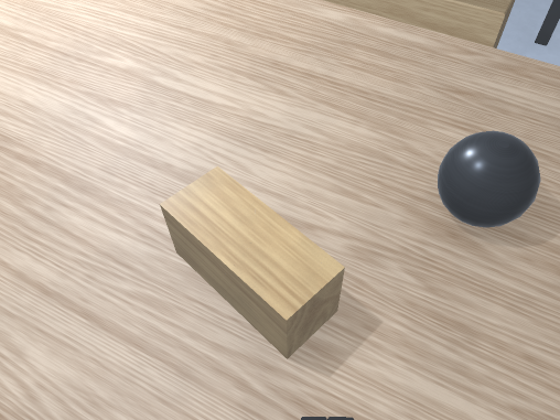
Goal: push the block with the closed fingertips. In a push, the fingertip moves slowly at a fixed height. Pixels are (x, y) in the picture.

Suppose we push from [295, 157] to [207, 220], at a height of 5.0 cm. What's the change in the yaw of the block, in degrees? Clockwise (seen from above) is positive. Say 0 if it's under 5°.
-39
